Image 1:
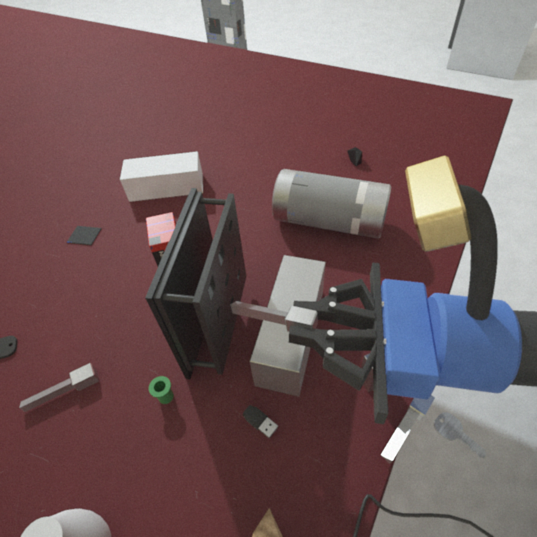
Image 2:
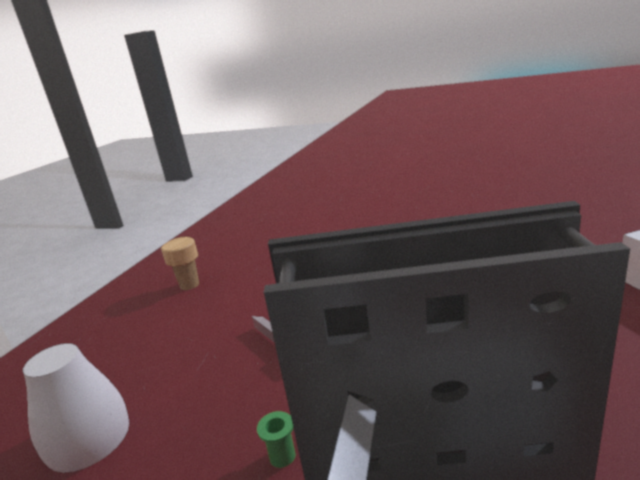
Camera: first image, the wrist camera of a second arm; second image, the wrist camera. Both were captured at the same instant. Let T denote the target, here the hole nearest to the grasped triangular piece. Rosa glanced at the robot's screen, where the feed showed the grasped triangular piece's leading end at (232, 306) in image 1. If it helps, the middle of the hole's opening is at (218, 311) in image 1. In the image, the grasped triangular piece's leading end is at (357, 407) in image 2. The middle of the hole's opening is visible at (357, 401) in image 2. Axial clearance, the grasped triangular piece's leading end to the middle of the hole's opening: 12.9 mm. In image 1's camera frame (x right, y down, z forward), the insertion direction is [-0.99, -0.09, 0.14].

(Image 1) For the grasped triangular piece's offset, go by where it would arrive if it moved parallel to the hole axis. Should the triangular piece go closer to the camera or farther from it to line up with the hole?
Farther
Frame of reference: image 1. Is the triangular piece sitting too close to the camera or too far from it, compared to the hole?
Too close
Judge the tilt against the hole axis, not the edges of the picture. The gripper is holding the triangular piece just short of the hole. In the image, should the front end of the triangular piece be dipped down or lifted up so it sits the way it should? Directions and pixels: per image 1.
down
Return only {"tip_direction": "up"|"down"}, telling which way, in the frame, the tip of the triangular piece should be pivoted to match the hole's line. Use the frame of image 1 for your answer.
{"tip_direction": "down"}
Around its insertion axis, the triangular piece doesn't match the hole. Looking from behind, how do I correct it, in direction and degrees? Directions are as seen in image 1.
Counter-clockwise by 8°
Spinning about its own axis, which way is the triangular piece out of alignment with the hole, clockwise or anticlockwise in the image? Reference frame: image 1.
It's out clockwise.
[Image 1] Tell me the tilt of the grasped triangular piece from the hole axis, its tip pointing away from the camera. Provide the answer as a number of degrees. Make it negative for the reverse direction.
12
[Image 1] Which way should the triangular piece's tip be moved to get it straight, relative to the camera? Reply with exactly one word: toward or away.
toward
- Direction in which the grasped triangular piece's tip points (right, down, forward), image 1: [-0.92, -0.16, 0.35]
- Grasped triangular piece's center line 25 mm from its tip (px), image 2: (345, 469)
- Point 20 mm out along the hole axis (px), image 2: (362, 447)
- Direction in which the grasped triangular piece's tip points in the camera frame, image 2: [0.21, -0.32, 0.92]
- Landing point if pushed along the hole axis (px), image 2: (355, 380)
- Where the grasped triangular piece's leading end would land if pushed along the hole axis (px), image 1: (216, 304)
